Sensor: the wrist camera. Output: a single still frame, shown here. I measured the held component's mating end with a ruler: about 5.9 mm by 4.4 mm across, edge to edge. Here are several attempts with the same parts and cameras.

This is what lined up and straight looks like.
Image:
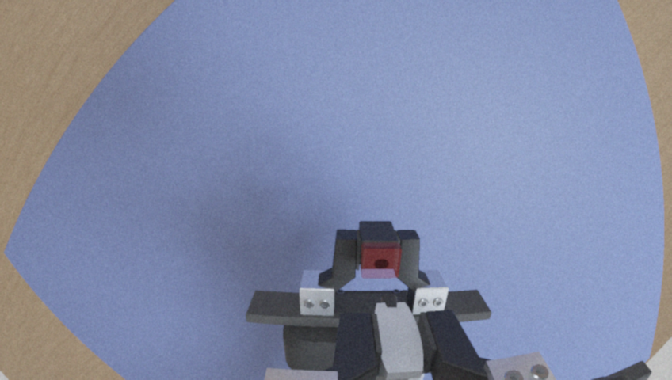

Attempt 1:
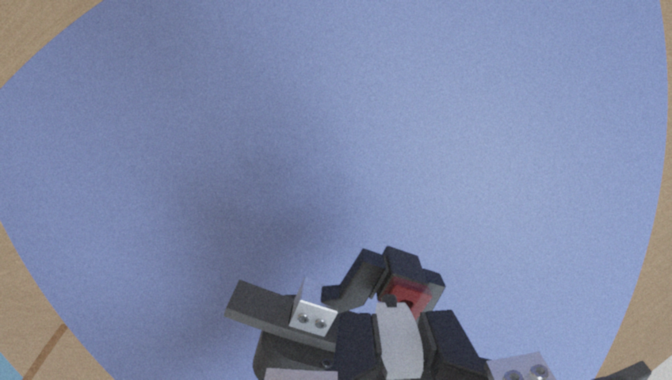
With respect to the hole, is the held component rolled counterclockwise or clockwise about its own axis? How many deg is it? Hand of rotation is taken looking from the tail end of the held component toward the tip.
19.5° counterclockwise
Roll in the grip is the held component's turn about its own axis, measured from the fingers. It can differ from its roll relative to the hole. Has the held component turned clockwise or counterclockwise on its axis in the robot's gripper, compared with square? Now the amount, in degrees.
1.2° clockwise
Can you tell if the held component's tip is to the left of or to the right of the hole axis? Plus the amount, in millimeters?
6 mm left
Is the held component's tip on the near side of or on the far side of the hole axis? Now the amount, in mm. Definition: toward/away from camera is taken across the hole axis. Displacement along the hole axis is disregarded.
7 mm to the near side
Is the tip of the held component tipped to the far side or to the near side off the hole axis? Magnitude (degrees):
1.9° to the far side
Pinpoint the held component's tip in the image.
(388,298)
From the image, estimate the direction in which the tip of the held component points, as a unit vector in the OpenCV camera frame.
[0.01, -0.32, 0.95]

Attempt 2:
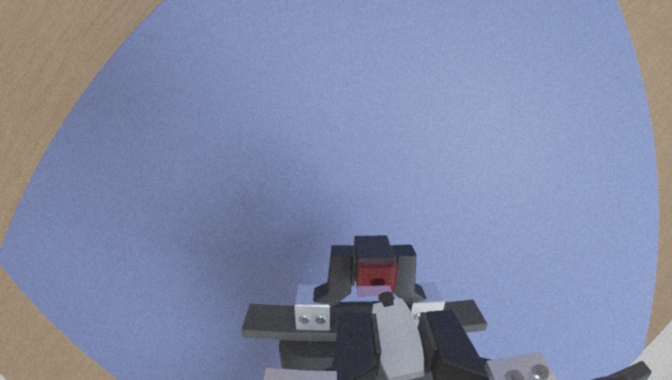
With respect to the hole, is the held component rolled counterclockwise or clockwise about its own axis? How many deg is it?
12.3° counterclockwise
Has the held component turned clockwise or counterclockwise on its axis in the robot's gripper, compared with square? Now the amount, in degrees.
12.2° counterclockwise
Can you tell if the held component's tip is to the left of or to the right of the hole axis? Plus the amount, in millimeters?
2 mm right
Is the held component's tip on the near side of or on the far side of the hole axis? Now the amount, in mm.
8 mm to the near side
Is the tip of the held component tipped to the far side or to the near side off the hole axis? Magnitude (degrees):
2.5° to the near side
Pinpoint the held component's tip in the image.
(385,295)
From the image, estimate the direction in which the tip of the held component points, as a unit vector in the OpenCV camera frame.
[-0.05, -0.38, 0.92]

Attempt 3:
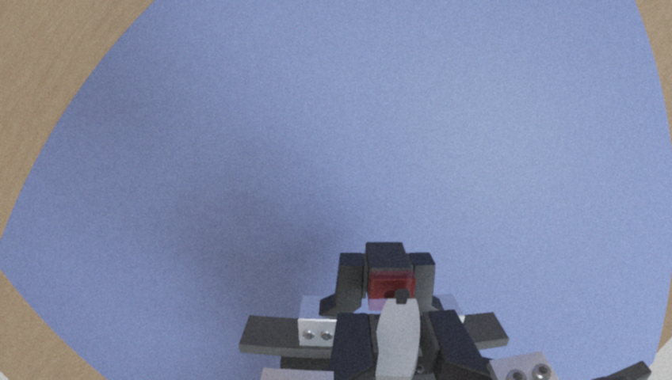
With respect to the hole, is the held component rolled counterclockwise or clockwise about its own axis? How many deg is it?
9.6° counterclockwise
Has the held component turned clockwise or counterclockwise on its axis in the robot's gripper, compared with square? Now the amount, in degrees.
10.4° counterclockwise
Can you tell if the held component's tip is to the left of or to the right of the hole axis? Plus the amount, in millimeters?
4 mm right
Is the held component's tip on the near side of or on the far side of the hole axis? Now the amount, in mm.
2 mm to the near side
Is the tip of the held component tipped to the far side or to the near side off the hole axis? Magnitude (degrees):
3.7° to the near side
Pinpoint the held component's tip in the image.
(402,292)
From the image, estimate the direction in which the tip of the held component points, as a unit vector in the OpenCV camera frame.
[0.22, -0.44, 0.87]

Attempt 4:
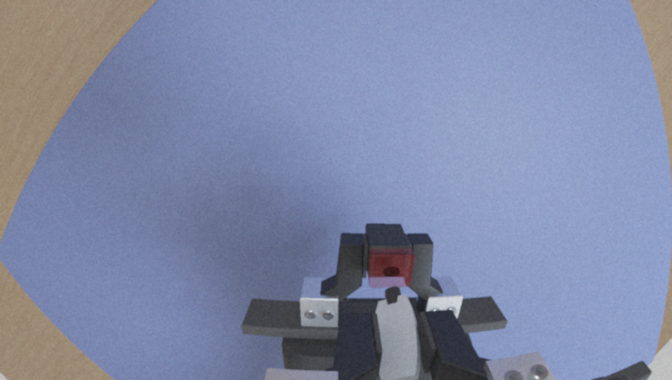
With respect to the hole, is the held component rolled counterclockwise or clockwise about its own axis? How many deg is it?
25.2° counterclockwise
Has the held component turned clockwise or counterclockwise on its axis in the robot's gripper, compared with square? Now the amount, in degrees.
25.5° counterclockwise
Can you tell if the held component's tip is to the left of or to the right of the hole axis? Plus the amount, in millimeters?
1 mm left
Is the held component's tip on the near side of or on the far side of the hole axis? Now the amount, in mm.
1 mm to the far side
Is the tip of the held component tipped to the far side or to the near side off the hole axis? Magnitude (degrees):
9.7° to the near side
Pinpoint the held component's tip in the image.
(392,290)
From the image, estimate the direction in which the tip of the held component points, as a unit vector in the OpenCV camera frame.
[0.06, -0.50, 0.87]

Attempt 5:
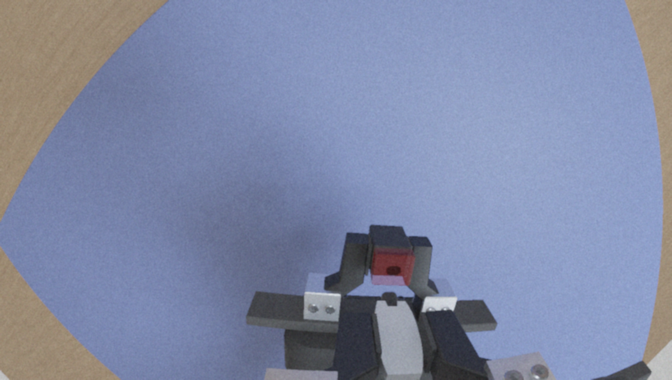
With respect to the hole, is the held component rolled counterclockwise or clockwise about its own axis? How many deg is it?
0.8° counterclockwise
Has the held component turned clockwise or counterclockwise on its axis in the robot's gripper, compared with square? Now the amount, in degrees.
2.5° clockwise
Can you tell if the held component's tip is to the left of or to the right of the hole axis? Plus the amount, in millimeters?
4 mm left
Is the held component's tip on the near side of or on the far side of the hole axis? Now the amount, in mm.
2 mm to the near side
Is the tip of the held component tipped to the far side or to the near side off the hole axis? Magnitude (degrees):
3.2° to the near side
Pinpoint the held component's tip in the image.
(388,295)
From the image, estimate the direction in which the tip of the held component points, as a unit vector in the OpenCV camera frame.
[0.01, -0.38, 0.93]

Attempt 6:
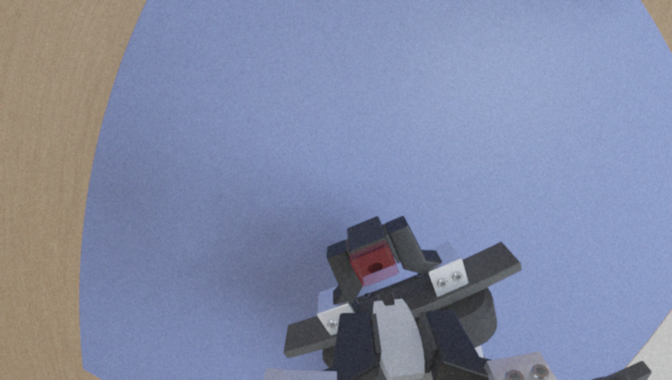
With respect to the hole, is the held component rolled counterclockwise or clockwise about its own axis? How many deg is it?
22.2° clockwise
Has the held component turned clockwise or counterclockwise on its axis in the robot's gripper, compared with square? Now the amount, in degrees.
3.0° counterclockwise
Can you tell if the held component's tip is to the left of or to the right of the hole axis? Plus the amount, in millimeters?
2 mm right
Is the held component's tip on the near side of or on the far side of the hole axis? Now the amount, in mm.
0 mm
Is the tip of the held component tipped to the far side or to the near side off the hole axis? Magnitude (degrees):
3.2° to the near side
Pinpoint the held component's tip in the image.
(385,294)
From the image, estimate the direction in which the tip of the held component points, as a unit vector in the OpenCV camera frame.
[-0.05, -0.41, 0.91]

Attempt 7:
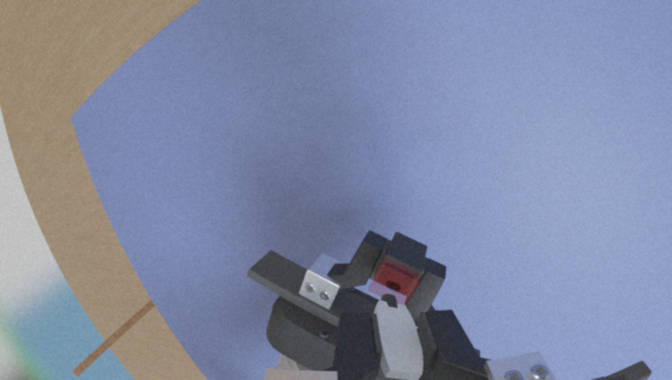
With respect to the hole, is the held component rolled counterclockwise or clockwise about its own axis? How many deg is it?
2.3° counterclockwise
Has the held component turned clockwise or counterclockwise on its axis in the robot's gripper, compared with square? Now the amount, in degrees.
15.6° clockwise
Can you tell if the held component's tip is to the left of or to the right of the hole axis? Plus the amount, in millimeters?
0 mm
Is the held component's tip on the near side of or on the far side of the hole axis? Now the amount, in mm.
2 mm to the near side
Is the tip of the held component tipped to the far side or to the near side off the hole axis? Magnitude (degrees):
6.0° to the far side
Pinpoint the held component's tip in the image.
(388,298)
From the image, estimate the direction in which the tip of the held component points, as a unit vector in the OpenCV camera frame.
[0.01, -0.32, 0.95]
